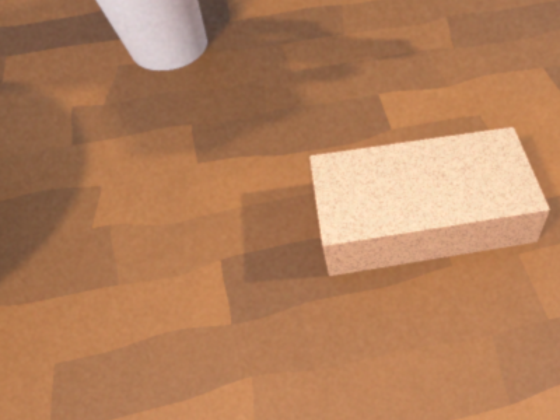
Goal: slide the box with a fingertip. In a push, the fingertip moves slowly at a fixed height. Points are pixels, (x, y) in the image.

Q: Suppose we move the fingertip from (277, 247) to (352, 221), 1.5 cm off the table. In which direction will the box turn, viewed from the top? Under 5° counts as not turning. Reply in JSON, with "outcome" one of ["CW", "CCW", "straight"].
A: {"outcome": "straight"}
